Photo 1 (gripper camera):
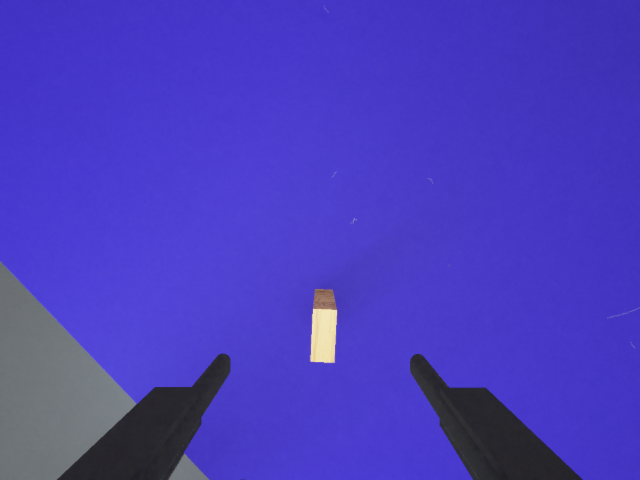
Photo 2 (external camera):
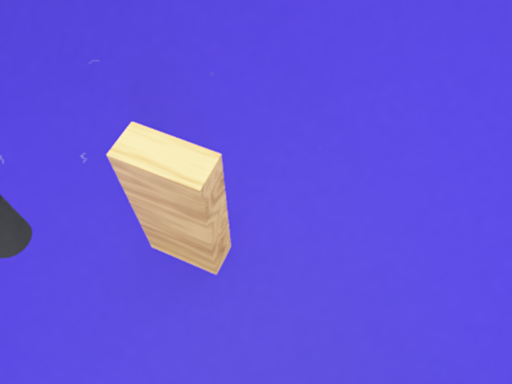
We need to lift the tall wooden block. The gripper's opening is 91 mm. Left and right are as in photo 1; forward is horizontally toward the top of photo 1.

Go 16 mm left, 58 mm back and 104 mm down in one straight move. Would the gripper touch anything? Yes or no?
No
